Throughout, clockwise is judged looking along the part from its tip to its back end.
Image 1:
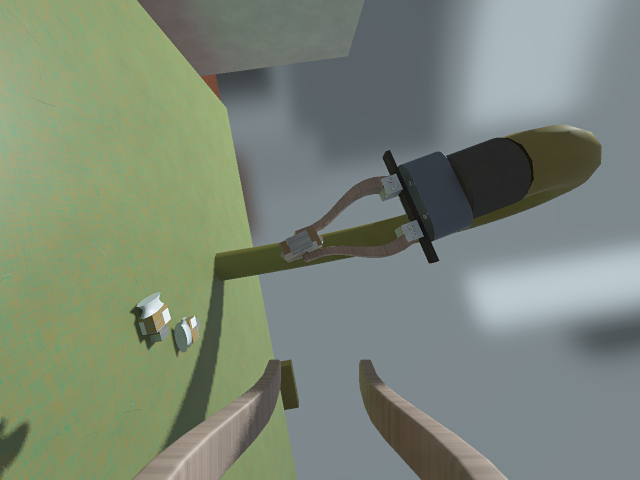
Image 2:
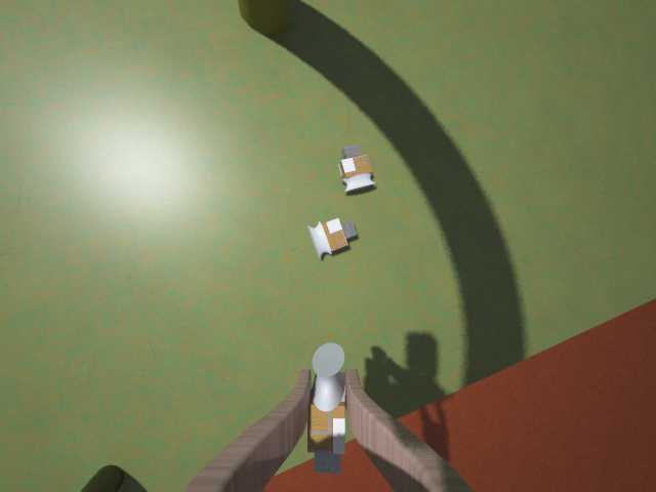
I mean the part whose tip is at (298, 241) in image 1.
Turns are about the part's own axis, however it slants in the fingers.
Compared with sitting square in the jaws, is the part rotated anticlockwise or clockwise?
anticlockwise
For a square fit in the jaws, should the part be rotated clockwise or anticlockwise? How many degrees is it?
4 deg clockwise
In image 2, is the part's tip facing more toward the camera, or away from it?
away
